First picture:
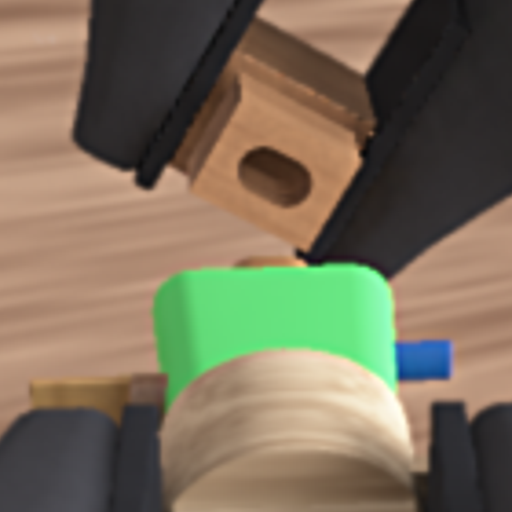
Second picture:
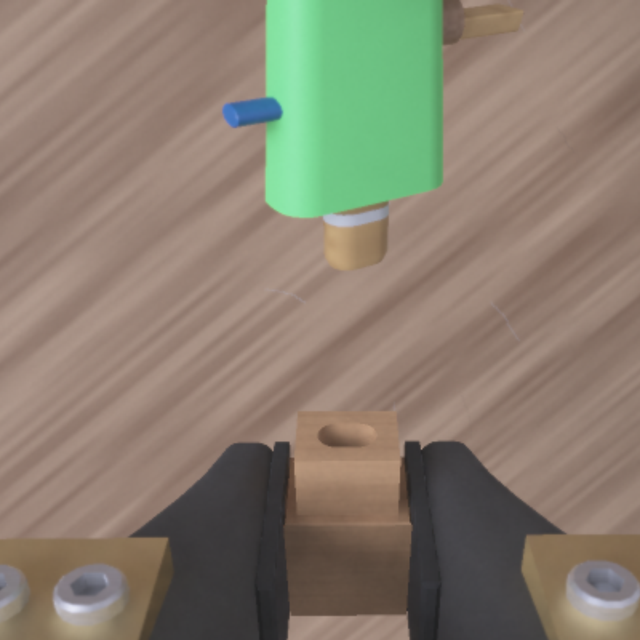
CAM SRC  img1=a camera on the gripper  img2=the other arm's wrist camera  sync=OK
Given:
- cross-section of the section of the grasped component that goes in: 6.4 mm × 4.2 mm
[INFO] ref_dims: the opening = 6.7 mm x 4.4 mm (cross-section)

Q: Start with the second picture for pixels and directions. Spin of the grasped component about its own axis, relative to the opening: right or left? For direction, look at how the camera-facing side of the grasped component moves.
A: Right

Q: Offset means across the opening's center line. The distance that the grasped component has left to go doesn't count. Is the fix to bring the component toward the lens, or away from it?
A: Toward the lens, 1 mm.

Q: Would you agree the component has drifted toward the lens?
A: No

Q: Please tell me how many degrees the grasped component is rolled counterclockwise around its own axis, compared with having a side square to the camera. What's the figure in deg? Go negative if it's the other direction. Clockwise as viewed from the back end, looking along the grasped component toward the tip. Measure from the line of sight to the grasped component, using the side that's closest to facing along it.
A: 31

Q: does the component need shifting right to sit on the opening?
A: no

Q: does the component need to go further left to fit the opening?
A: yes
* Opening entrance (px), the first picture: (274, 177)
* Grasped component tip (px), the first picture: (268, 277)
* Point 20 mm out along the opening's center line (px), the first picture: (285, 269)
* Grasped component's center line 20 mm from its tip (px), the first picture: (280, 398)
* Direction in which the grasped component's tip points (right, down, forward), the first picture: [-0.07, -0.47, 0.88]
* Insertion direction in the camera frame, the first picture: [-0.07, -0.47, 0.88]
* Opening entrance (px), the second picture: (347, 435)
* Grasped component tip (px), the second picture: (356, 259)
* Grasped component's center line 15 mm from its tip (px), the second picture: (356, 96)
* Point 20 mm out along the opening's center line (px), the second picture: (346, 270)
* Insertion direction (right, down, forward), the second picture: [0.00, 0.78, 0.63]
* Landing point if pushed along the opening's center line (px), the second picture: (355, 430)
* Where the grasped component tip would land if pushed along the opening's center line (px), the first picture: (259, 181)
